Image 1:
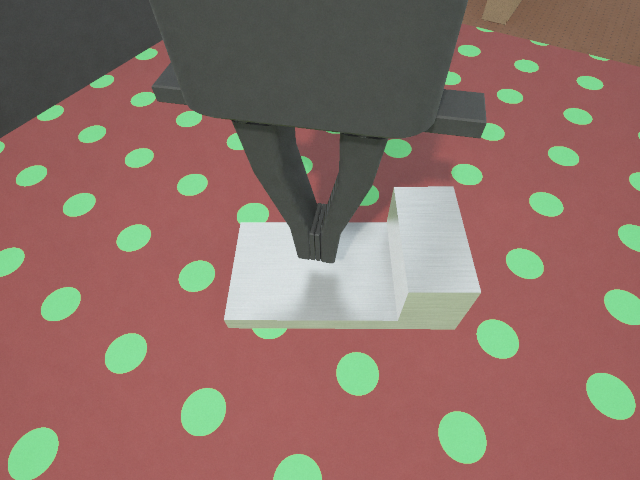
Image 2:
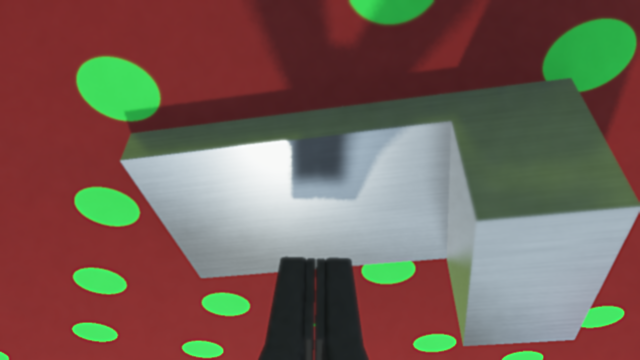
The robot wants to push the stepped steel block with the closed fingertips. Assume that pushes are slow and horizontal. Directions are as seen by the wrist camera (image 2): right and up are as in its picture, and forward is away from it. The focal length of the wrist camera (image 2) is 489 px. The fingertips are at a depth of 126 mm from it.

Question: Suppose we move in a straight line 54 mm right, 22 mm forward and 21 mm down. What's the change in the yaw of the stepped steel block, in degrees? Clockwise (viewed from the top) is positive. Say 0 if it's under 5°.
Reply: -18

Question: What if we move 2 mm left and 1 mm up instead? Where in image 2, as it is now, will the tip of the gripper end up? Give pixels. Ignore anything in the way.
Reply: (309, 273)
